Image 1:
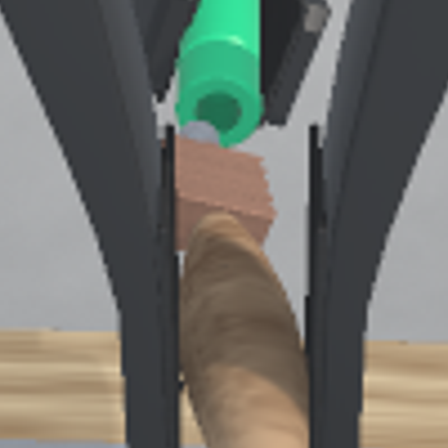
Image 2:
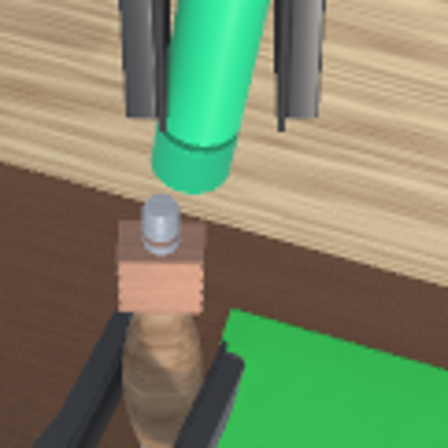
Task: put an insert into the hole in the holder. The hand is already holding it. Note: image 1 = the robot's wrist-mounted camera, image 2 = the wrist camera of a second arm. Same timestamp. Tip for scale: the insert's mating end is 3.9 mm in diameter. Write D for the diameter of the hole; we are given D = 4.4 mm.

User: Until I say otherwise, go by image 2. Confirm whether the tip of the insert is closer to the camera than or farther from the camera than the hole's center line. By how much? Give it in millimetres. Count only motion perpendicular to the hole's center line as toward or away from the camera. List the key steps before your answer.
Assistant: Image 2: tip at (160, 205), hole at (190, 164)
Image 1: tip at (196, 136), hole at (218, 113)
Let g be the gap along the axis, d the offset away from image 2's camera, and s the offset to the right in image 2
s ≈ -2.2 mm
In image 2 it looks 4.9 mm out along the axis: 0.64 g - 0.77 d - 0.01 s = 4.9
In image 1 it looks 2.1 mm out along the axis: 0.51 g + 0.84 d + 0.19 s = 2.1
Solving: g = 6.5 mm, d = -0.9 mm
So: 0.9 mm closer

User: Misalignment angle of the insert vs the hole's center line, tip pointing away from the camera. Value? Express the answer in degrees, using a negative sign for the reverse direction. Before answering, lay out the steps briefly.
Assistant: Tip at (160, 205)
30 mm back along its center line: (162, 364)
If it were straight, that would be at (133, 354)
The difference has a component of 6.1 px closer to the camera
At about 7.07 px/mm, that's 6.1 / 7.07 = 0.9 mm
Its back end leans asin(0.9 / 30) = 2° that way, so its tip points farther from the camera
So: 2
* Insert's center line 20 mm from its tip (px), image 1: (222, 260)
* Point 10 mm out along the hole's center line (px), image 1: (217, 169)
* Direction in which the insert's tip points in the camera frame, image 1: [-0.14, -0.66, 0.74]
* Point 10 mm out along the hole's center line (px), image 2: (178, 222)
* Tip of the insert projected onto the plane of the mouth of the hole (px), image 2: (167, 167)
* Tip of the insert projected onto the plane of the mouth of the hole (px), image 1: (198, 100)
